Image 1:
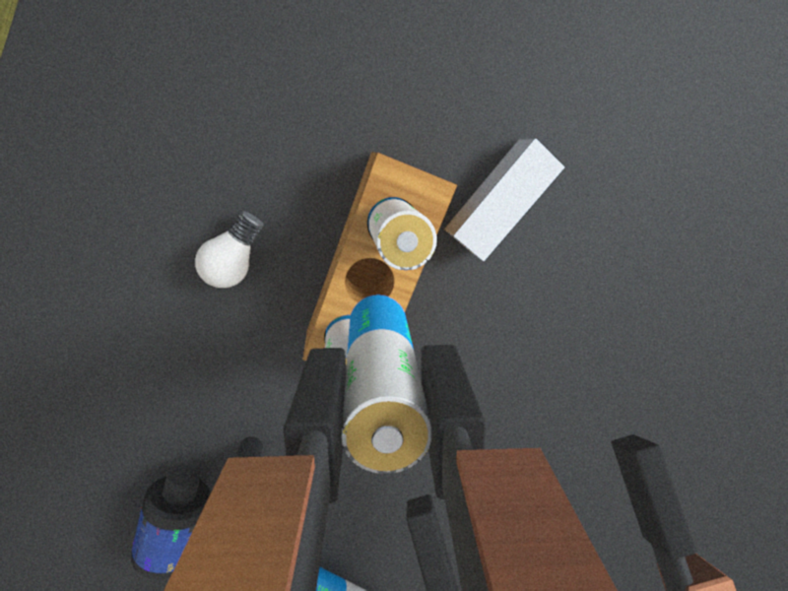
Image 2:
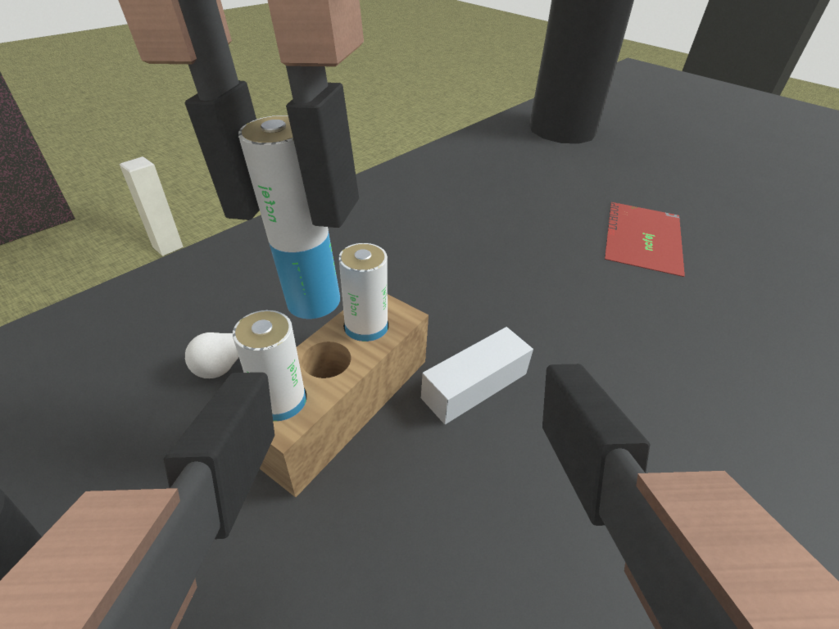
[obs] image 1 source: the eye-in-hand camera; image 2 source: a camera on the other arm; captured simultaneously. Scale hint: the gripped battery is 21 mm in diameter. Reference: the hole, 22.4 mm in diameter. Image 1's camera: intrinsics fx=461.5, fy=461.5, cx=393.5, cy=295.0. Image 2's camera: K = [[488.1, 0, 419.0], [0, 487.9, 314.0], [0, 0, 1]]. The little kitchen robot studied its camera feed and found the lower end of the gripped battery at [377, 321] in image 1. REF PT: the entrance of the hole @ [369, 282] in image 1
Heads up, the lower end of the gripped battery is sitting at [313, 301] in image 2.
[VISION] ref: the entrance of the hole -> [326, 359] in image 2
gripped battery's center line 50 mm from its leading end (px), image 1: [383, 391]
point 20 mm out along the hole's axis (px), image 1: [373, 295]
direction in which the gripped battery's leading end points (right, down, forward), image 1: [-0.06, -0.33, 0.94]
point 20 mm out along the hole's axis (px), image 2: [322, 328]
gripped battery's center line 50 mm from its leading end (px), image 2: [287, 188]
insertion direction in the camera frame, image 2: [-0.04, 0.73, 0.68]
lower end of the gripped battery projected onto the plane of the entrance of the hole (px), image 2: [323, 365]
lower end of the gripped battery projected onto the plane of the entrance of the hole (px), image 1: [370, 290]
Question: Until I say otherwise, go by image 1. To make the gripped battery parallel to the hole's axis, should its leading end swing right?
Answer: no
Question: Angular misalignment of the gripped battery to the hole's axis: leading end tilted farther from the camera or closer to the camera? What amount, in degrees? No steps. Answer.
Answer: closer, 0.7°
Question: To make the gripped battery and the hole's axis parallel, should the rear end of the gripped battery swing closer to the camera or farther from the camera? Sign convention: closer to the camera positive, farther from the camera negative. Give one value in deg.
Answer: 0.7
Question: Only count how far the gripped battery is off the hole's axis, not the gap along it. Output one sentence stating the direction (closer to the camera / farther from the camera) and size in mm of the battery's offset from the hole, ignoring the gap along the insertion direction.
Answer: The battery is 4 mm farther from the camera.
